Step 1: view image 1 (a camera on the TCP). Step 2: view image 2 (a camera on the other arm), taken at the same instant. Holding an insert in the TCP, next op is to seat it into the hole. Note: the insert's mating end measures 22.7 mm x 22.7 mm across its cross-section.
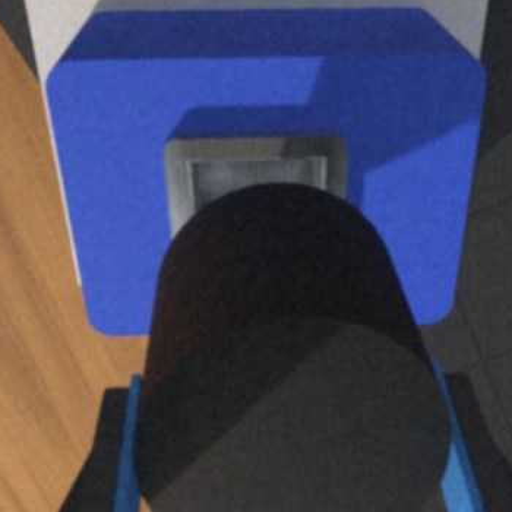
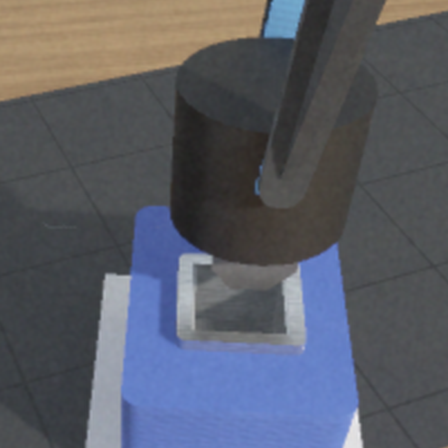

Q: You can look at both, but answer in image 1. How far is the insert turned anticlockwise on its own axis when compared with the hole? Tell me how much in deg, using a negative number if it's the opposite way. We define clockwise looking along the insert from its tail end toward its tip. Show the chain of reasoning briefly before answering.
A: Across its tip, its midline runs from (244, 242) to (296, 240)
Matched to the hole, that would run from (244, 242) to (296, 240)
So it's rolled about 0°
Answer: 0
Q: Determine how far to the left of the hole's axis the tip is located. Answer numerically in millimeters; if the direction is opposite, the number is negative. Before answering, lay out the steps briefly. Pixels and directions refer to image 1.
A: Tip at (270, 241), hole at (257, 220)
Gap along the axis ≈ 6.1 mm
Pushed straight in, it lands at (268, 226)
Its miss has a component of 10.4 px to the right
Scale that way ≈ 4.8 px/mm
Offset = 10.4 / 4.8 = 2.2 mm
Answer: -2.2
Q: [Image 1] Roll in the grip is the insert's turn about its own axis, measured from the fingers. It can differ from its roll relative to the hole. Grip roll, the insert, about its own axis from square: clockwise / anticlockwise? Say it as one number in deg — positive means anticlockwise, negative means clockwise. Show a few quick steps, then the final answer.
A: Across its tip, its midline runs from (244, 242) to (296, 240)
Square in the fingers, that would run from (244, 242) to (296, 240)
So it's rolled about 0°
Answer: 0
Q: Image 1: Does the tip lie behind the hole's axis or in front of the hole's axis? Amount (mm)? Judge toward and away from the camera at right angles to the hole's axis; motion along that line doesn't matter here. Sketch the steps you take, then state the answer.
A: Image 1: tip at (270, 241), hole at (257, 220)
Image 2: tip at (247, 276), hole at (240, 297)
Let g be the gap along the axis, d the offset away from image 1's camera, and s the offset to the right in image 1
s ≈ 2.2 mm
In image 1 it looks 4.3 mm out along the axis: 0.47 g + 0.88 d - 0.01 s = 4.3
In image 2 it looks 6.1 mm out along the axis: 0.73 g + 0.12 d + 0.67 s = 6.1
Solving: g = 6.1 mm, d = 1.7 mm
Answer: Behind, 1.7 mm
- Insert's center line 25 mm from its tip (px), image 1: (278, 312)
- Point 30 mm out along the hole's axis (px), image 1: (263, 302)
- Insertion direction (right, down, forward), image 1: [-0.07, -0.54, 0.84]
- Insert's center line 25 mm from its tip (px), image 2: (258, 204)
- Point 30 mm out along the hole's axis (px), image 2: (252, 213)
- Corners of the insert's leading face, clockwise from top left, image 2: (229, 263), (265, 265), (267, 290), (229, 288)
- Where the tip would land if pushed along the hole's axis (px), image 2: (245, 292)
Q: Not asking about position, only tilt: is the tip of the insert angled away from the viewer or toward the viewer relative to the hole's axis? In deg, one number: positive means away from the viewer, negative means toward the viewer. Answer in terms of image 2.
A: 0
